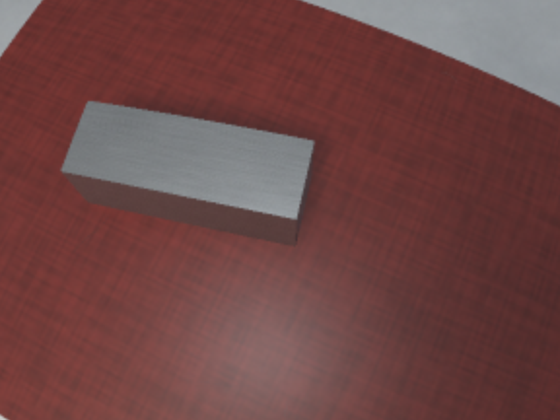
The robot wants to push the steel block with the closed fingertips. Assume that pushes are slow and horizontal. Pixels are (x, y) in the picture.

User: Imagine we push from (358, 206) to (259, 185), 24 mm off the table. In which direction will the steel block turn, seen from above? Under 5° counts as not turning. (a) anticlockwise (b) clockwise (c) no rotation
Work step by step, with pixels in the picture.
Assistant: In the picture, it goes mostly left.
The center of mass is at (191, 173).
The push's line passes through the center of mass.
Pushing left, through the center of mass, slides it with almost no turn.
Answer: c
